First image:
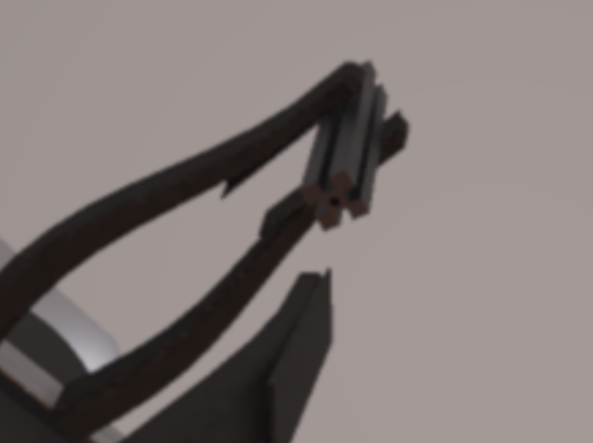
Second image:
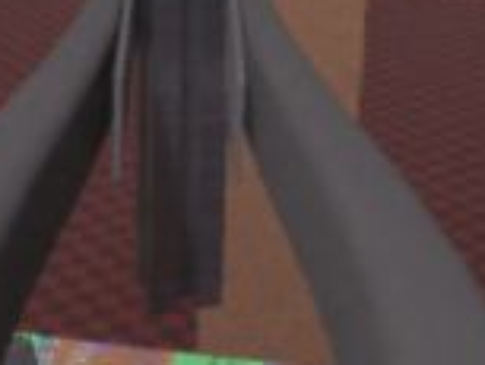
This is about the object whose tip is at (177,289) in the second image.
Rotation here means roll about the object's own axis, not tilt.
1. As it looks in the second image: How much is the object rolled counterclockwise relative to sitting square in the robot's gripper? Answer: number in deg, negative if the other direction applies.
15
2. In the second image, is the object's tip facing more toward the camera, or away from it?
away
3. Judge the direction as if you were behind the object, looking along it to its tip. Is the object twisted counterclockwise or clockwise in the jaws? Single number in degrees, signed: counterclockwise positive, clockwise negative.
15
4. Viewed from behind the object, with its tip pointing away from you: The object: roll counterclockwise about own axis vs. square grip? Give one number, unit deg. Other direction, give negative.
15
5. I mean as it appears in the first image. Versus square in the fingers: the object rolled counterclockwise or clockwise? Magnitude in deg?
clockwise, 15°
